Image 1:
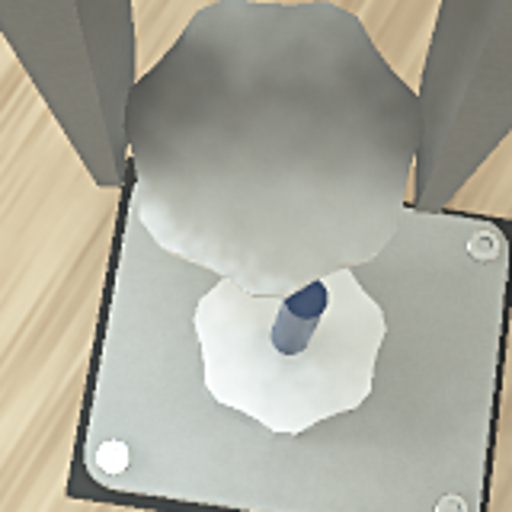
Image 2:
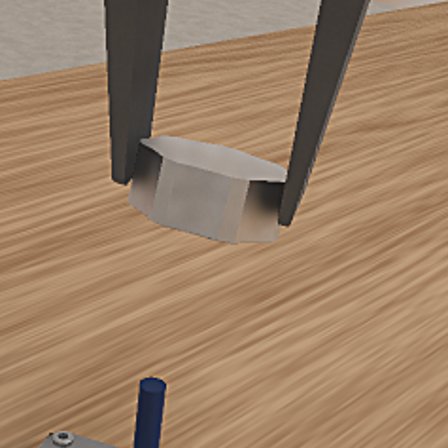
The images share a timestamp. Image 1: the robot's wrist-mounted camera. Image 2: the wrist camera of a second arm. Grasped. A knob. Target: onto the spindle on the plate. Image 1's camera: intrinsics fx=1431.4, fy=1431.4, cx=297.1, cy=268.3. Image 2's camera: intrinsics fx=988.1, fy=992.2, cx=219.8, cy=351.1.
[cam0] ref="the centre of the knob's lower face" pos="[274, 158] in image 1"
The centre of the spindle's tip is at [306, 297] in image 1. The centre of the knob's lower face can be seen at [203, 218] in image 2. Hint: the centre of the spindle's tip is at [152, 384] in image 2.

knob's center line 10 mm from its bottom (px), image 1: [273, 146]
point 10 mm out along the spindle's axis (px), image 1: [312, 283]
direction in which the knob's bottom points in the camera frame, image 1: [0.00, 0.05, 1.00]
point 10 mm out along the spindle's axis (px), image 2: [156, 351]
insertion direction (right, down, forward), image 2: [-0.12, 0.85, 0.51]
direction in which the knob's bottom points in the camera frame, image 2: [-0.23, 0.90, 0.36]
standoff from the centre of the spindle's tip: 50.3 mm
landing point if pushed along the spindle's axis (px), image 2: [180, 404]
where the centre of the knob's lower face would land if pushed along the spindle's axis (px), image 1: [252, 256]
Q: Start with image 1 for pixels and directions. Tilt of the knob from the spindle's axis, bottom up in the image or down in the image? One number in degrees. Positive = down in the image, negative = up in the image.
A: -10
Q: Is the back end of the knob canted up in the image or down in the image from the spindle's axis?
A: down
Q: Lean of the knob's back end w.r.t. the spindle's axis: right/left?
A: left
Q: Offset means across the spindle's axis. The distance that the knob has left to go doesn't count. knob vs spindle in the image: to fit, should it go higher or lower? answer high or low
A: low
